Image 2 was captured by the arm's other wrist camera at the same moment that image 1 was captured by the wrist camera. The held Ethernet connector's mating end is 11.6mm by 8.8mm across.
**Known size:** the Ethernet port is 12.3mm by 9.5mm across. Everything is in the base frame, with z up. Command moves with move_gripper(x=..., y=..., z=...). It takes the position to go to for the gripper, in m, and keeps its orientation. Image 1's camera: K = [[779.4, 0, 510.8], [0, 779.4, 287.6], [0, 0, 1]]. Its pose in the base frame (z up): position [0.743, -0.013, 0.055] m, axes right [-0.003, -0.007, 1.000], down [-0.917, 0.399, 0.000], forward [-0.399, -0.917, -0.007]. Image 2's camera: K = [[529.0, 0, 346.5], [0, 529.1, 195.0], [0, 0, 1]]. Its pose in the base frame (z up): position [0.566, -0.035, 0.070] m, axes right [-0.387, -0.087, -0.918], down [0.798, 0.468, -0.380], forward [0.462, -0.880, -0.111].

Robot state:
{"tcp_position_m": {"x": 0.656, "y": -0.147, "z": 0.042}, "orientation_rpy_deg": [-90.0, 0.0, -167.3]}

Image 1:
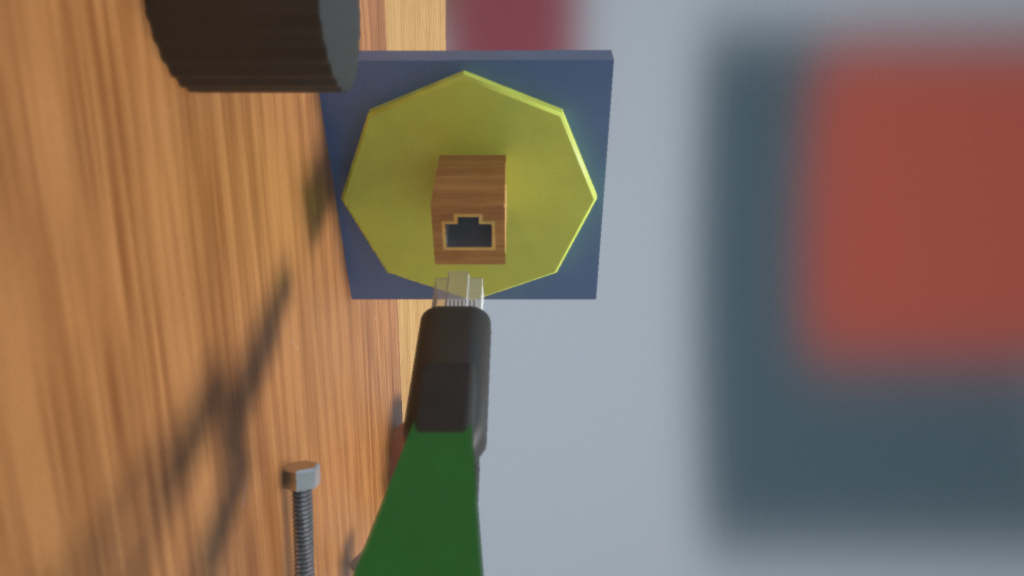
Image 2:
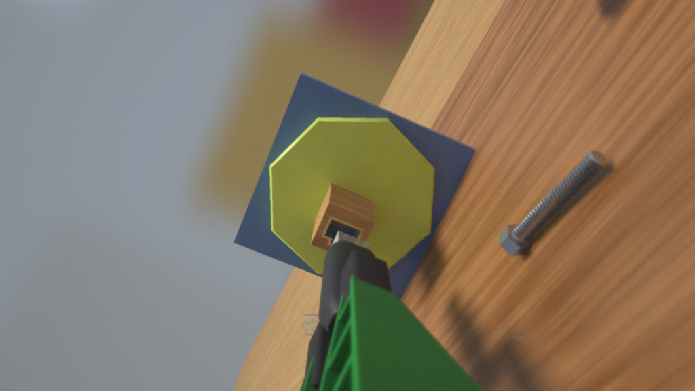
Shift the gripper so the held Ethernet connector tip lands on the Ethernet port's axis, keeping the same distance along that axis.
move_gripper(x=0.659, y=-0.146, z=0.043)
